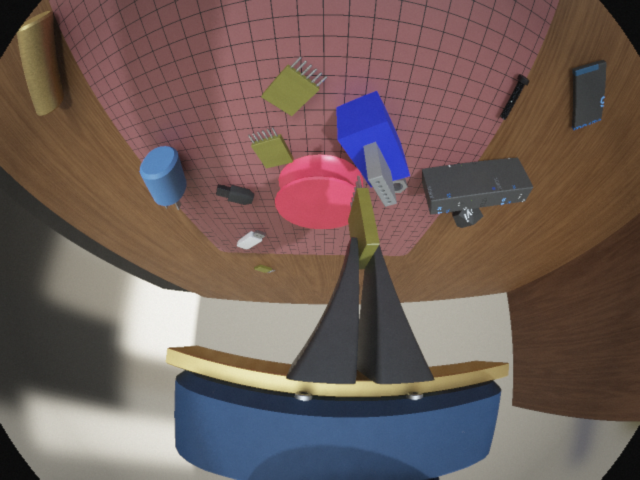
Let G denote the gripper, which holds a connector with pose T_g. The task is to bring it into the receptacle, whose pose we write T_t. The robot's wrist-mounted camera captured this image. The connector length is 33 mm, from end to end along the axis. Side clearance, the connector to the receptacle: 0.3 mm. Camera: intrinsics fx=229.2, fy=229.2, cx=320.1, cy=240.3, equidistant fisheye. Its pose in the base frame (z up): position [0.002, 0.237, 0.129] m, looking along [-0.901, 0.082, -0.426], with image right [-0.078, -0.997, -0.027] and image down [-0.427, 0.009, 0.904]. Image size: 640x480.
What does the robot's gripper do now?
Tilt the connector's rear end 5° left and 2° away from the camera, pivoting on its tip. Roll it 35° counterclockwise, as seen from its rear end. Shift the connector 13.3 mm right and 9.9 mm away from the camera. Then slide it straight in.
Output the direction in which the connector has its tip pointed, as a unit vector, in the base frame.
[-0.05, 0.08, -1.00]
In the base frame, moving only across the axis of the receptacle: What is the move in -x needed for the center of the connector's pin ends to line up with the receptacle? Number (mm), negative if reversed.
7.5
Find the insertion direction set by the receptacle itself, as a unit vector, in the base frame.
[0.00, 0.00, -1.00]
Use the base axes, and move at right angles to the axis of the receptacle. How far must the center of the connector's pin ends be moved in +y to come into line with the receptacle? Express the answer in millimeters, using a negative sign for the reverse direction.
-14.8
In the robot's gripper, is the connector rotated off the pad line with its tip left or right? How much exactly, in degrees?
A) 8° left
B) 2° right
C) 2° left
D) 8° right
A
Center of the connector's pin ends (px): (354, 190)
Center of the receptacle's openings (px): (383, 193)
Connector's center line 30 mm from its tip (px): (364, 252)
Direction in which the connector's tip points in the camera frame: [-0.05, -0.88, 0.48]
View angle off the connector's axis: 50°
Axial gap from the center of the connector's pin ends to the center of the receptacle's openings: 4.3 mm
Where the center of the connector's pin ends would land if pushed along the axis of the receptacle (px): (354, 182)
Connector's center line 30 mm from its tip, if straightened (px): (358, 254)
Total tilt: 5°
